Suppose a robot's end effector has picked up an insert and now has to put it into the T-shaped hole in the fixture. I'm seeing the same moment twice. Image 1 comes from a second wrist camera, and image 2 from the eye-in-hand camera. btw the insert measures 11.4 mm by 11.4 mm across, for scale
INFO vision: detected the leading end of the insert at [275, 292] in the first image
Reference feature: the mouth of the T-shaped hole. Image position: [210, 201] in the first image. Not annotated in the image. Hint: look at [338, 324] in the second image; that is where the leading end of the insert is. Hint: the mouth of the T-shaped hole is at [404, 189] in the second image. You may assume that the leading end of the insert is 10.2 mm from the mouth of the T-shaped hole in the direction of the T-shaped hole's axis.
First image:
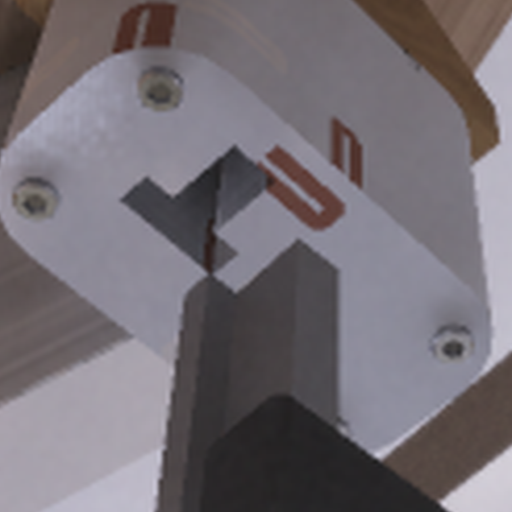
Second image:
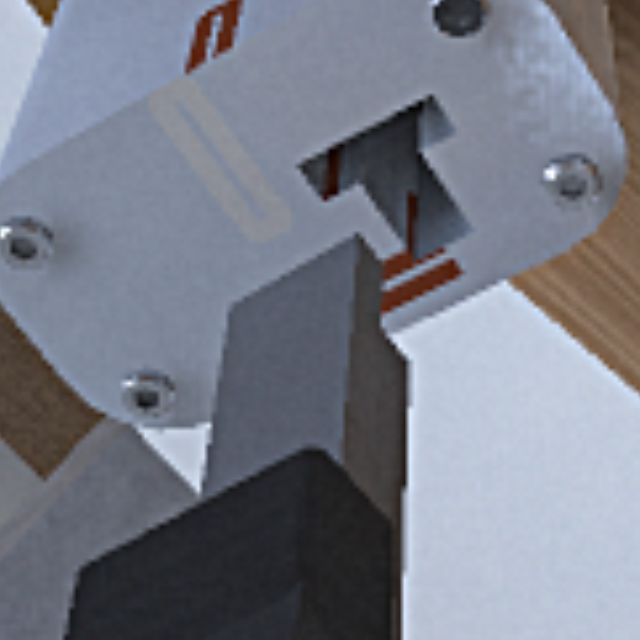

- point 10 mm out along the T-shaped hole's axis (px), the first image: [202, 260]
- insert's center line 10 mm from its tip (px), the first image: [271, 358]
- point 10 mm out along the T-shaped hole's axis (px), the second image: [401, 260]
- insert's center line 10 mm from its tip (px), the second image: [331, 406]
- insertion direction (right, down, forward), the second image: [-0.02, -0.56, 0.83]
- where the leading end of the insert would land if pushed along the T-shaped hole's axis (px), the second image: [345, 249]
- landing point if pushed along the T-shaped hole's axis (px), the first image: [279, 231]
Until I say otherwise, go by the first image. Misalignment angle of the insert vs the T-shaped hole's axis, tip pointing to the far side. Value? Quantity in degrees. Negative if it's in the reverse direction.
0.0
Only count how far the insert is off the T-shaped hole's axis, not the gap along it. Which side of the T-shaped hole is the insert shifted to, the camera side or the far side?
The far side, 2.6 mm.
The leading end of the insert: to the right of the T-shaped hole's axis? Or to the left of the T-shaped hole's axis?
right
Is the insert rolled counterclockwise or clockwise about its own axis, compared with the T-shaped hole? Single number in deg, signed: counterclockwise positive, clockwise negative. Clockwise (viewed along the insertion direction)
2.9
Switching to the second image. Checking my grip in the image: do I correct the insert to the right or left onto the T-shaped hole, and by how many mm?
Right, 4.2 mm
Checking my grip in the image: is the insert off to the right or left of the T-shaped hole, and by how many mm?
Left, 4.2 mm
